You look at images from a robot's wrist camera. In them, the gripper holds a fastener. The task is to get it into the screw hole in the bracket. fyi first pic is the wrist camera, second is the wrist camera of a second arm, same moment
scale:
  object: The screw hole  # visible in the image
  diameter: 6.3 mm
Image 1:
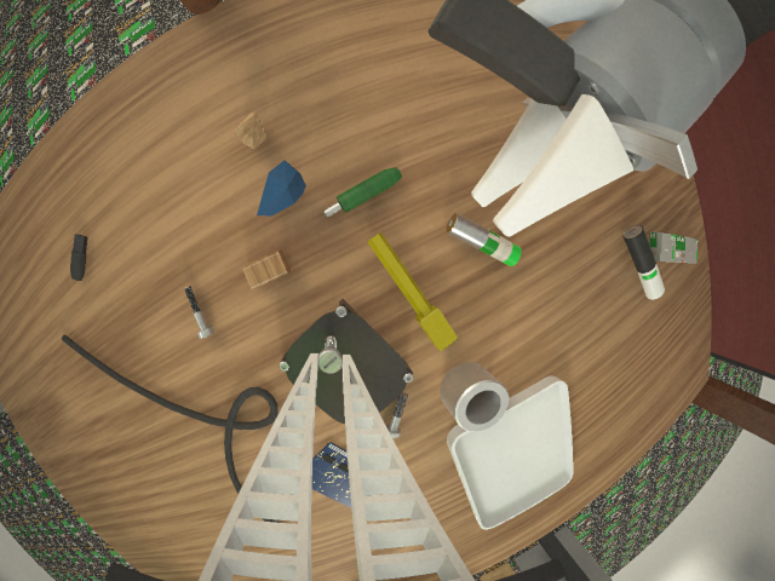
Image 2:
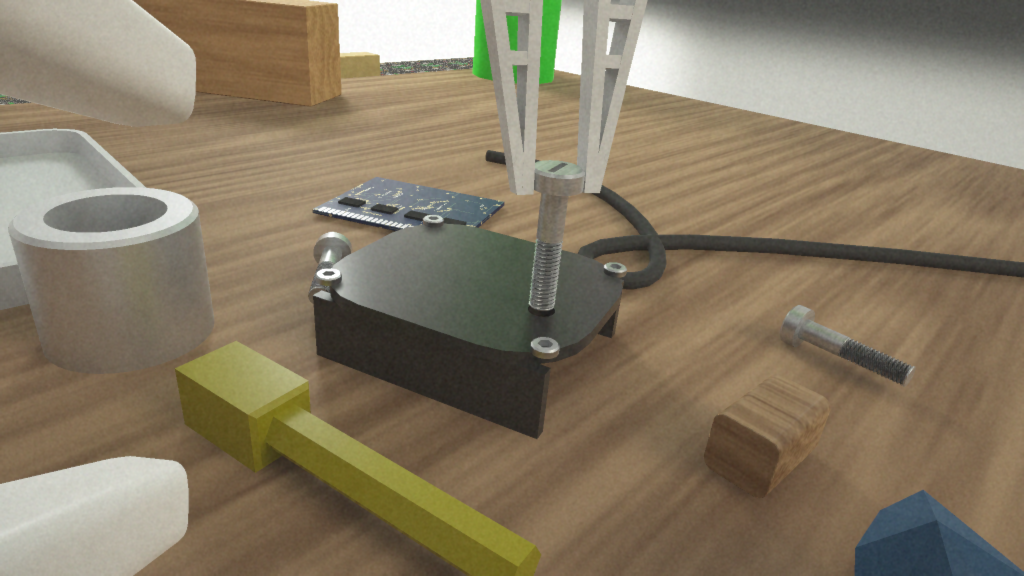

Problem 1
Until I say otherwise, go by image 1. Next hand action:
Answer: It's lined up and straight, so push it straight in.
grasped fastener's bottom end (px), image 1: (331, 341)
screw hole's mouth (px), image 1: (330, 340)
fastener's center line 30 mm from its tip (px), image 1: (330, 360)
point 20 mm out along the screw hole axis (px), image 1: (330, 352)
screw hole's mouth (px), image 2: (541, 309)
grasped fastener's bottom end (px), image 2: (541, 305)
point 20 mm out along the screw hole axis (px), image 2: (550, 228)
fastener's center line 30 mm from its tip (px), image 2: (556, 178)
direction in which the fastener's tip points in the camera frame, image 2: [-0.08, 0.89, 0.45]
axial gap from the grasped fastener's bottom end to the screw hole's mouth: 1 mm
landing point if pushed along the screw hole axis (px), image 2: (541, 310)
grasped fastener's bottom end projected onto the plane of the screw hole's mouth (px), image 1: (331, 340)
